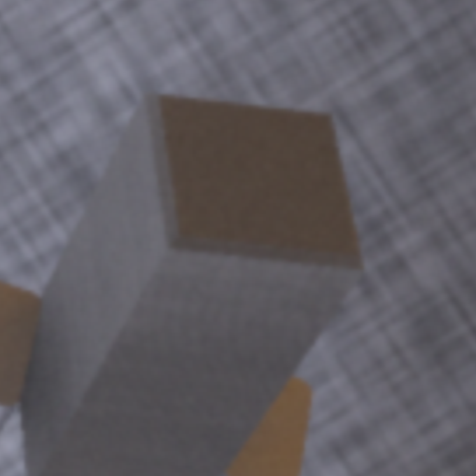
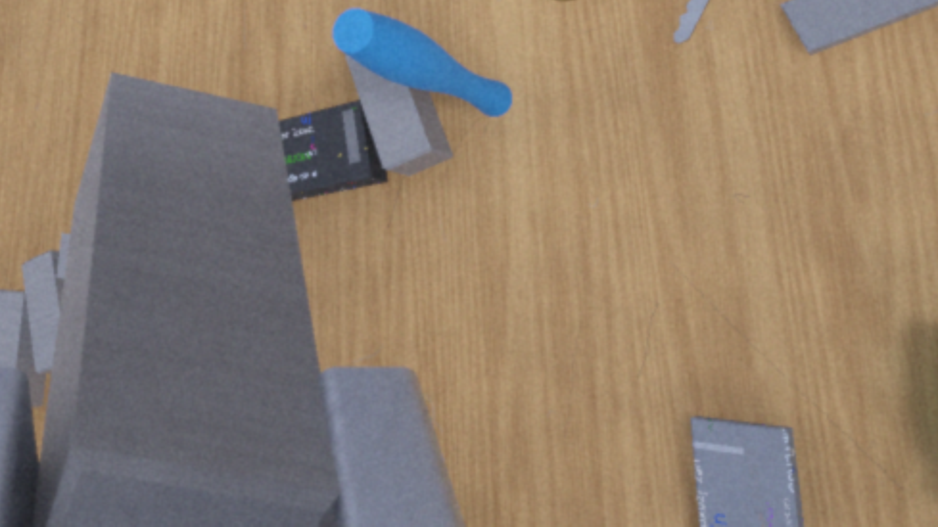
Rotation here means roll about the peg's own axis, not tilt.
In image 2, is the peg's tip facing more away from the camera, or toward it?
Away
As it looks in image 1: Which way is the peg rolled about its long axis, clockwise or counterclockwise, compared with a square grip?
Counterclockwise
